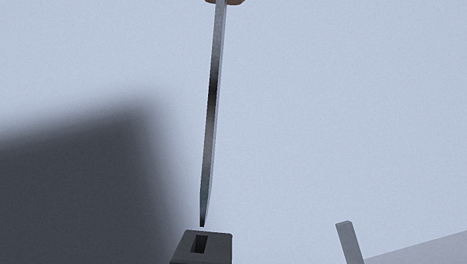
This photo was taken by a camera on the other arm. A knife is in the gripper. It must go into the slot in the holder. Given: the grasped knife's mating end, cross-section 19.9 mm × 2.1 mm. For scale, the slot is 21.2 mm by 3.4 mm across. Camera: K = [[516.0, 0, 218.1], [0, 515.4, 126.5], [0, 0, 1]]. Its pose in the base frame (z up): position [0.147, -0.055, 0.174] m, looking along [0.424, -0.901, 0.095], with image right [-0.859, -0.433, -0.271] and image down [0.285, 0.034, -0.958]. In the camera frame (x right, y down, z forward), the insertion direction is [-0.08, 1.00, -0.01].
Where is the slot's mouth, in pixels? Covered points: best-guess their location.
(199, 243)
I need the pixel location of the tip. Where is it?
(203, 222)
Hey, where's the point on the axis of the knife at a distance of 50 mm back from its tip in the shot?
(219, 30)
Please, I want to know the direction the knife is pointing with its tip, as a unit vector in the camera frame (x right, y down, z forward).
[-0.08, 1.00, -0.01]
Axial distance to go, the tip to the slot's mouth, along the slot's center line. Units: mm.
5.6 mm
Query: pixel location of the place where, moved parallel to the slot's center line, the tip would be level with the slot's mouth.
(201, 243)
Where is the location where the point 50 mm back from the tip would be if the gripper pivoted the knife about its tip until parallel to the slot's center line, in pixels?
(219, 29)
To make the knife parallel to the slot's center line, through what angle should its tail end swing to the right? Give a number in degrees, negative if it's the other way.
0
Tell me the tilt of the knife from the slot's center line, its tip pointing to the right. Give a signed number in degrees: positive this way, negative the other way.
0
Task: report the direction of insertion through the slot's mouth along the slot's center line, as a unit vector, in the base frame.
[0.35, 0.08, -0.93]
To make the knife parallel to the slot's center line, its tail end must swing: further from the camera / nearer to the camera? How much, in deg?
0 degrees
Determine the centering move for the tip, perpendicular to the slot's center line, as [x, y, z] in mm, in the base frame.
[0.4, 0.3, 0.2]
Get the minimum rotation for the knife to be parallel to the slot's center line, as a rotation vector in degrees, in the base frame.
[0, 0, 0]
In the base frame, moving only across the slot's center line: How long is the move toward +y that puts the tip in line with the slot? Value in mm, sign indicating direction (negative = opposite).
0.3
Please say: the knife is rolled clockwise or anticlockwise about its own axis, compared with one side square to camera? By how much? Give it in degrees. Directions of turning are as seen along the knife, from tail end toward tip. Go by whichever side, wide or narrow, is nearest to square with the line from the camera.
Clockwise, 3 degrees
